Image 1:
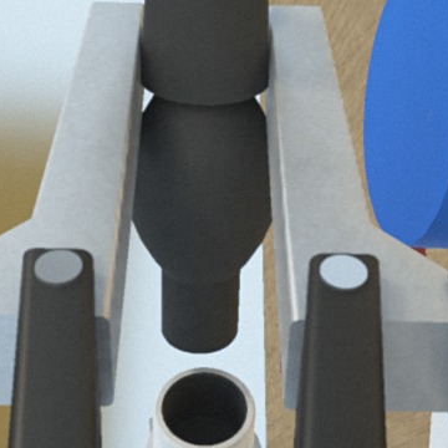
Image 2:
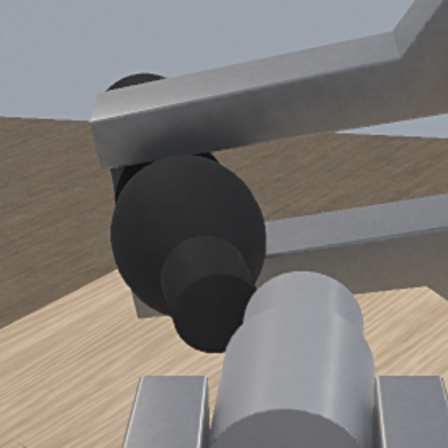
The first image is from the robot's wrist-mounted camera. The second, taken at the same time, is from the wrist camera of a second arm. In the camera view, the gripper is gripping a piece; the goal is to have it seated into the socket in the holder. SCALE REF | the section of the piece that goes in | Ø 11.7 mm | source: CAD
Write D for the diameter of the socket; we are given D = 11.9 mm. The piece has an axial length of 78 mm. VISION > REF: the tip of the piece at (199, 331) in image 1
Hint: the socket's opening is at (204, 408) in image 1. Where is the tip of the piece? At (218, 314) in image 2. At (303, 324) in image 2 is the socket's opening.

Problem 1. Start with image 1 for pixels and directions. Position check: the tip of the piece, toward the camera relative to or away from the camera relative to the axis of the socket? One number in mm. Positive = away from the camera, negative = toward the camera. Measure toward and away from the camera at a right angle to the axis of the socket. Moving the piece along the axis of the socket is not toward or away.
+11
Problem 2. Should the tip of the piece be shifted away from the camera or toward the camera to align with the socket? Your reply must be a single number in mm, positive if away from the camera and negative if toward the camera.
-11
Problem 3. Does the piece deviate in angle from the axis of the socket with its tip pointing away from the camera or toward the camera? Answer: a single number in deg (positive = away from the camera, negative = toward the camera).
-15
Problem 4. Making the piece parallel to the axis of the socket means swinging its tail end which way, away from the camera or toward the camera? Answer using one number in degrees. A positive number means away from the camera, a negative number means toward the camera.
-15
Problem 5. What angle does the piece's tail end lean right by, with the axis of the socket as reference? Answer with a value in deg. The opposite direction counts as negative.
0
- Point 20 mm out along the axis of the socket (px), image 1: (206, 319)
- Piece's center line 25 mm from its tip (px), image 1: (202, 185)
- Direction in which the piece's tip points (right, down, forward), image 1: [-0.02, 0.91, 0.40]
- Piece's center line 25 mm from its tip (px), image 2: (189, 240)
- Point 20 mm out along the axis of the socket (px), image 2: (311, 254)
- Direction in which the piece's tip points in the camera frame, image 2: [0.21, 0.51, -0.84]
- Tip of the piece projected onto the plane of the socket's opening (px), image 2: (215, 327)
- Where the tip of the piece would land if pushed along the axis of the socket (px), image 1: (199, 346)
